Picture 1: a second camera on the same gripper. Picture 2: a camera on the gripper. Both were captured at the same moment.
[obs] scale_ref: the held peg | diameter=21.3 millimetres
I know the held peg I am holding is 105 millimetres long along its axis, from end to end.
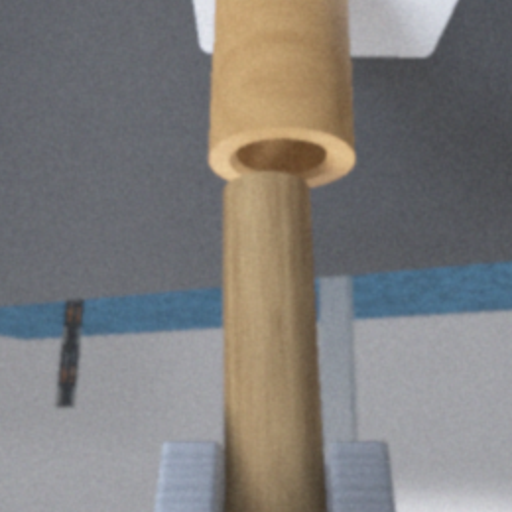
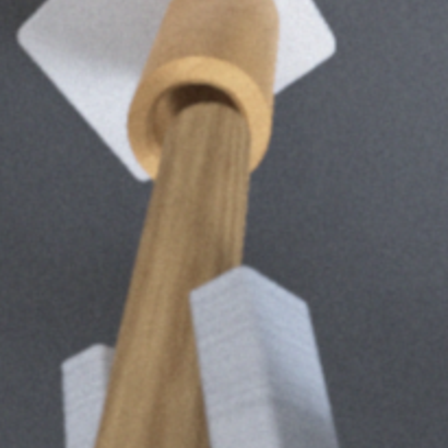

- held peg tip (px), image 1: (266, 191)
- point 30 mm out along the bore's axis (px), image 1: (282, 277)
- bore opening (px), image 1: (281, 162)
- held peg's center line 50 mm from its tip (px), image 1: (272, 398)
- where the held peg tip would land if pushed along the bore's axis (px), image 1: (267, 159)
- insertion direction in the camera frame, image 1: [0.00, -0.96, 0.27]
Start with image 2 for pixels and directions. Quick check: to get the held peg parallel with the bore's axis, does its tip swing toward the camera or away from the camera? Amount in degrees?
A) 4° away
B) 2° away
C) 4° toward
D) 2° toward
A
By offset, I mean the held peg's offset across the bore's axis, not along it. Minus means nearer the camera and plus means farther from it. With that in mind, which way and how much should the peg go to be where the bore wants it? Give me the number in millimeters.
+1.9 mm
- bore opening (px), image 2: (196, 131)
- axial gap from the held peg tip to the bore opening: 8.6 mm
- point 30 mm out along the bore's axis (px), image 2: (180, 197)
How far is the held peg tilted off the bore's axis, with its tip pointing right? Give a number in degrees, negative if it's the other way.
-2
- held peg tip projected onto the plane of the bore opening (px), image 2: (211, 126)
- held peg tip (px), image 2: (207, 144)
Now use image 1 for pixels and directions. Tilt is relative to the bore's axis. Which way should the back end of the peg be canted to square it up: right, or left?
It should be canted left.
